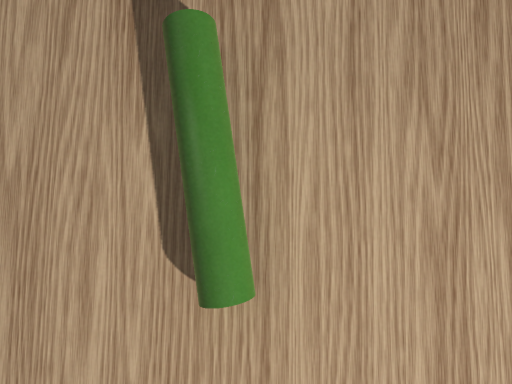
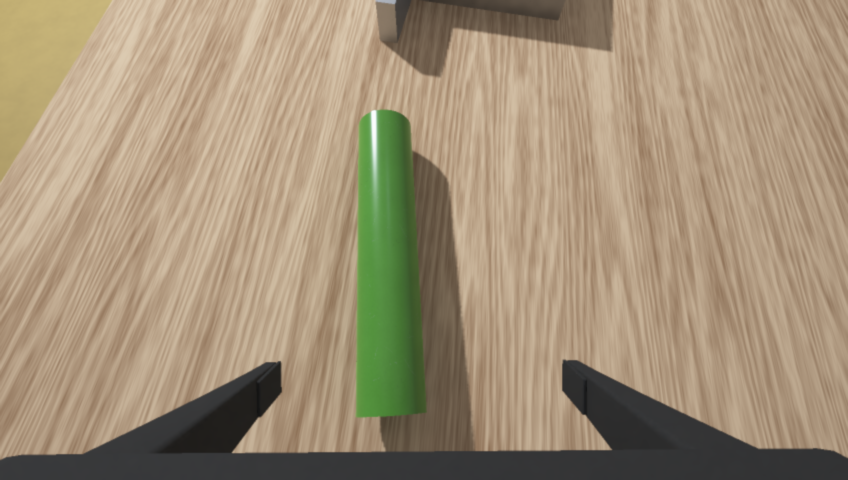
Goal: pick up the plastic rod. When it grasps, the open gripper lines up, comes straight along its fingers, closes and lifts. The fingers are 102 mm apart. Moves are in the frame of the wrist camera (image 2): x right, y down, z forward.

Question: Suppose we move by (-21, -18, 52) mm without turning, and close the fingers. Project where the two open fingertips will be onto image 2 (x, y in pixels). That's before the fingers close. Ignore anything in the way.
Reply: (278, 303) and (482, 302)

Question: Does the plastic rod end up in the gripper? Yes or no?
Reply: No
